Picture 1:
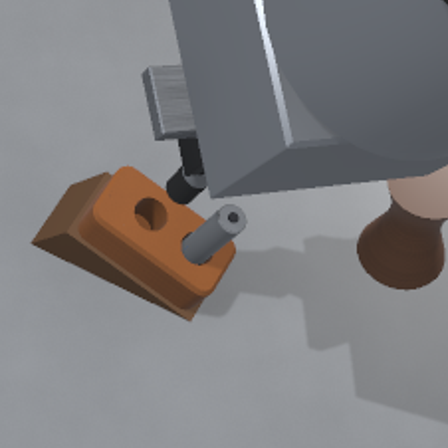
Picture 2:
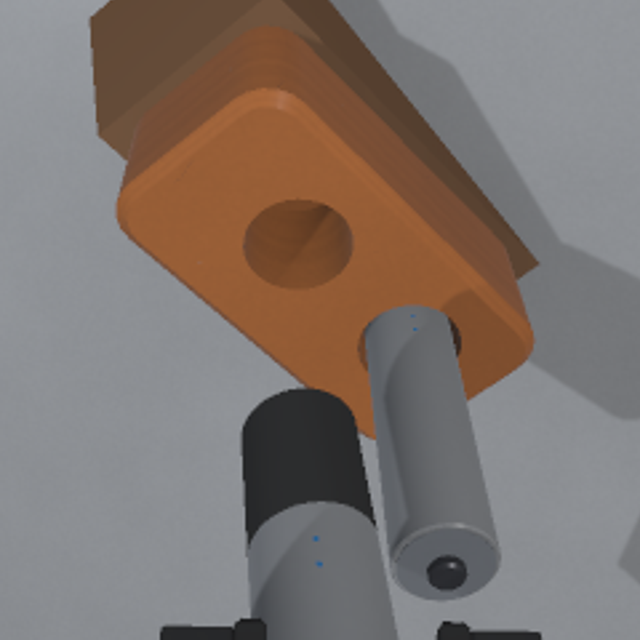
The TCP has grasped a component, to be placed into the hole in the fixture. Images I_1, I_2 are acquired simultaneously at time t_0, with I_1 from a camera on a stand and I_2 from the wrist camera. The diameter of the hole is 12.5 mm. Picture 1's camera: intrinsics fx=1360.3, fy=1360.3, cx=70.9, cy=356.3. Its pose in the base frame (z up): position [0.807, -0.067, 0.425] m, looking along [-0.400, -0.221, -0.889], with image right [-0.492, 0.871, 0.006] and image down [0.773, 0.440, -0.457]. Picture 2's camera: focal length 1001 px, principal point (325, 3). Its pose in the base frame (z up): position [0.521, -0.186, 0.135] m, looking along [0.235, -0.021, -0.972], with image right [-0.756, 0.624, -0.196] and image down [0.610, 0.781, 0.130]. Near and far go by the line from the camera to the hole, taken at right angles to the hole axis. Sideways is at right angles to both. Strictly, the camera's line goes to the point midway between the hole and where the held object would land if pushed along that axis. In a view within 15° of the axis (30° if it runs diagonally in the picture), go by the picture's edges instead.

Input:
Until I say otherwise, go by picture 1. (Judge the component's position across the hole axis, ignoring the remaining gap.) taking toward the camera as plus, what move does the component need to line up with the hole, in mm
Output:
-1.1 mm
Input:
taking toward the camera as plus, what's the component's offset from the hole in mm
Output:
+1.1 mm
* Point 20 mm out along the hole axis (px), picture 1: (173, 192)
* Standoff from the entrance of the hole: 25.1 mm
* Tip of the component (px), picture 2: (298, 431)
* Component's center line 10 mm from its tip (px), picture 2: (310, 523)
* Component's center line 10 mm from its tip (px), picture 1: (193, 177)
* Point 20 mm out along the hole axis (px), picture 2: (302, 376)
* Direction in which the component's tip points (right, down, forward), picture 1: [-0.37, 0.33, 0.87]
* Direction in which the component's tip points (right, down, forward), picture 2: [-0.12, -0.36, 0.93]
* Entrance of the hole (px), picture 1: (151, 214)
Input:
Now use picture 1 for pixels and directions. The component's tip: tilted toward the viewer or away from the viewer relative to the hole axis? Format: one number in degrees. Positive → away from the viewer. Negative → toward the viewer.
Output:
-5
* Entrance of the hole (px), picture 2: (298, 245)
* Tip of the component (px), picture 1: (179, 190)
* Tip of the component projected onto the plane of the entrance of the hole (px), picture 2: (295, 255)
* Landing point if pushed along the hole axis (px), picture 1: (151, 218)
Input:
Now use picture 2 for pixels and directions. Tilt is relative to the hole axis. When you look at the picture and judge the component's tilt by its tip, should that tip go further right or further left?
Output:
The tip should go further right.
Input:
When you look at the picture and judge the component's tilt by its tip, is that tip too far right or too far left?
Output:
The tip is too far left.
